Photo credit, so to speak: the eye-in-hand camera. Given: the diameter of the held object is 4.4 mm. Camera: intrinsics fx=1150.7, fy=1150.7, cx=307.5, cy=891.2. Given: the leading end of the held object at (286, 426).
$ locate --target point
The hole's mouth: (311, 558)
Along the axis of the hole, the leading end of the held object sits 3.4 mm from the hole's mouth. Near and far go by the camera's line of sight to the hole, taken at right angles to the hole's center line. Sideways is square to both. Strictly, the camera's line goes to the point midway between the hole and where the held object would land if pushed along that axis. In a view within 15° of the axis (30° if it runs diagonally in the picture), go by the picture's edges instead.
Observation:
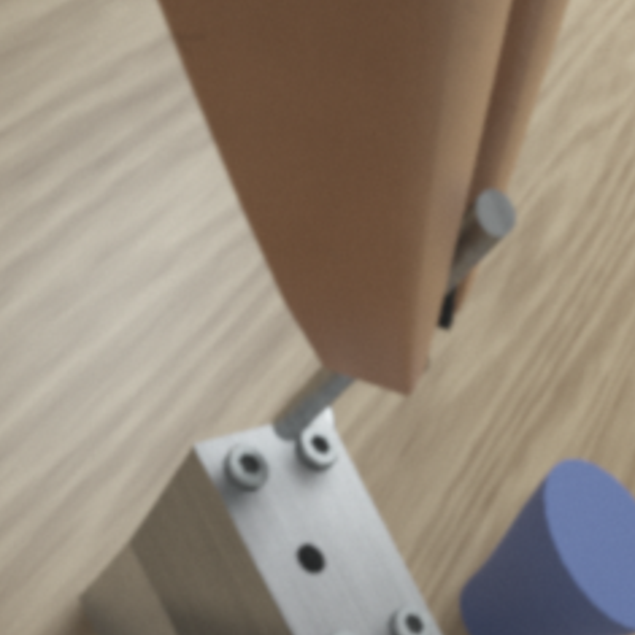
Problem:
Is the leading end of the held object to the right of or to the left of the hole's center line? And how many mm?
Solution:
14.5 mm left
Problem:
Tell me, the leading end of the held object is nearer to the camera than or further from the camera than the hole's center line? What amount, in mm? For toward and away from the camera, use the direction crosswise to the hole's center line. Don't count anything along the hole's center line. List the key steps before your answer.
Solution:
Tip at (286, 426), hole at (311, 558)
Gap along the axis ≈ 3.4 mm
Pushed straight in, it lands at (275, 440)
Its miss has a component of 60.4 px further from the camera
Scale that way ≈ 5.34 px/mm
Offset = 60.4 / 5.34 = 11.3 mm
=> 11.3 mm further
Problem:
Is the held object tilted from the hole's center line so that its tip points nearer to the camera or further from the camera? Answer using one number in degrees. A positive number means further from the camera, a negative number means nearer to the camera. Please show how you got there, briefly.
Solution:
If it were straight, the held object would be seen about 45° from end-on
It's seen about 29° from end-on
Its rear end leans 45 - 29 = 16° nearer to the camera, so its tip points further from the camera
=> +16
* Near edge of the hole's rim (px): (302, 568)
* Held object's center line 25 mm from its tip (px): (359, 351)
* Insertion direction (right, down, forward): [-0.47, 0.23, 0.85]
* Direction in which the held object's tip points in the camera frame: [-0.37, -0.02, 0.93]
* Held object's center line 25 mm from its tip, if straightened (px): (377, 308)
